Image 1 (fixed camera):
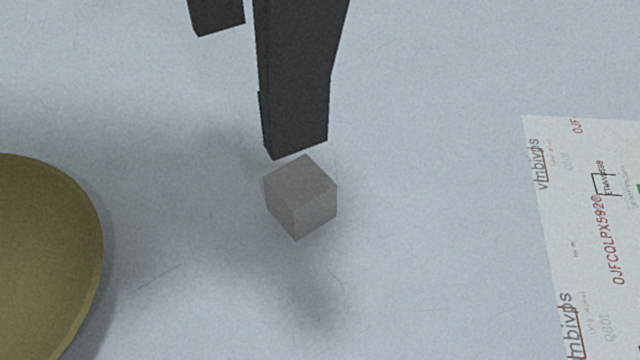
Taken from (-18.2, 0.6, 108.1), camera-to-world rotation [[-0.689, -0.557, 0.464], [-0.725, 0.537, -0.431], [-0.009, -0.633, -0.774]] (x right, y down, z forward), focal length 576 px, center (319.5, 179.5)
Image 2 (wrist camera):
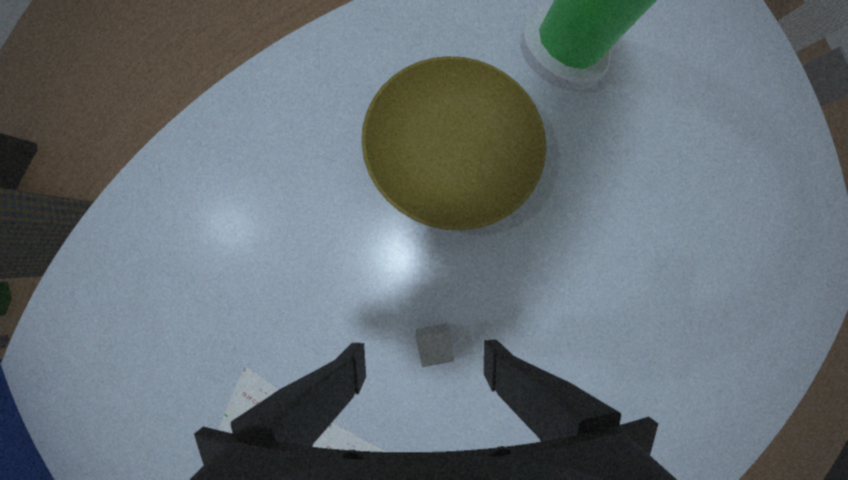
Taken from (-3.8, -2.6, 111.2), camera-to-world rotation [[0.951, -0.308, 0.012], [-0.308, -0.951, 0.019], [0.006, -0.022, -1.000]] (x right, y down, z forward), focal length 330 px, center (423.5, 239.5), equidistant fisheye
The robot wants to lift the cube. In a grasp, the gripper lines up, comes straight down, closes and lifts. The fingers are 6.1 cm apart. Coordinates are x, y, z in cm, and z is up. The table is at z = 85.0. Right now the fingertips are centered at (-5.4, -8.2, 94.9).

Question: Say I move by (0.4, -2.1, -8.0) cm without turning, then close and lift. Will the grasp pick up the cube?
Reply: Yes.
